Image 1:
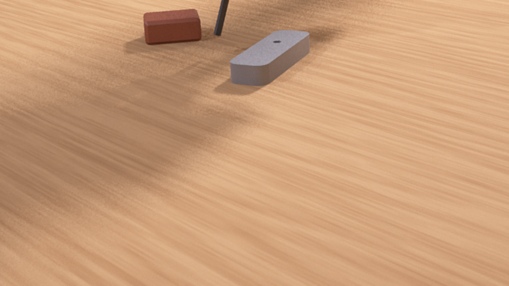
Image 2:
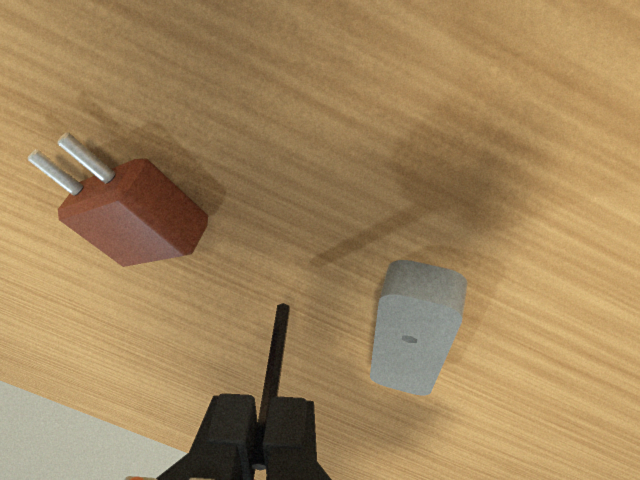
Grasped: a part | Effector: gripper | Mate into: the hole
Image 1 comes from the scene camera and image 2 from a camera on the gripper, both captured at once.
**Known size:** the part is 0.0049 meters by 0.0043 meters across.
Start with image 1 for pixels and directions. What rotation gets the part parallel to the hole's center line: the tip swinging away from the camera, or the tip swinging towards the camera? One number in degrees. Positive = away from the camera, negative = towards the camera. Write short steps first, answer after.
If it were straight, the part would be seen about 75° from end-on
It's seen about 80° from end-on
Its rear end leans 80 - 75 = 5° away from the camera, so its tip points towards the camera
Final answer: 5
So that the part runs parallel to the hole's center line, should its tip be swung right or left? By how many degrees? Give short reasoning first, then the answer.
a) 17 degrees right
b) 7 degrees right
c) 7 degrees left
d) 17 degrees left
Tip at (217, 35)
20 mm back along its center line: (224, 5)
If it were straight, that would be at (215, 5)
The difference has a component of 9.0 px right
At about 1.55 px/mm, that's 9.0 / 1.55 = 5.8 mm
Its rear end leans asin(5.8 / 20) = 17° that way, so its tip points left
Final answer: a
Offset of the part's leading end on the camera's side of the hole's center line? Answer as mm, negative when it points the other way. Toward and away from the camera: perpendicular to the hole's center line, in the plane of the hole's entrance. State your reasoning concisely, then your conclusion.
Image 1: tip at (217, 35), hole at (277, 41)
Image 2: tip at (283, 307), hole at (409, 339)
Let g be the gap along the axis, d the offset away from image 1's camera, and s the offset to the right in image 1
s ≈ -38.3 mm
In image 1 it looks 6.0 mm out along the axis: 0.96 g + 0.27 d + 0.01 s = 6.0
In image 2 it looks -0.6 mm out along the axis: 0.91 g - 0.39 d - 0.18 s = -0.6
Solving: g = 0.8 mm, d = 21.0 mm
Final answer: -21.0
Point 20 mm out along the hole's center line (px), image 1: (275, 10)
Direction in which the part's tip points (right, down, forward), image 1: [-0.24, 0.93, 0.29]
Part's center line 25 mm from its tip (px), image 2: (273, 370)
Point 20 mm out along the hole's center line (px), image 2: (397, 397)
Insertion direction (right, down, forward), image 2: [0.29, -0.79, 0.55]
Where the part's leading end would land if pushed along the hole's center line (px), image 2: (284, 305)
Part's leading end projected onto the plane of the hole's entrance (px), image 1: (217, 36)
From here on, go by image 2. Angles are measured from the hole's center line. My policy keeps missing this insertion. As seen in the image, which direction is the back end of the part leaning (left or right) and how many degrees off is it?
Right, 11 degrees
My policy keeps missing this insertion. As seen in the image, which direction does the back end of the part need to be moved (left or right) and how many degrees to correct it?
Left, 11 degrees
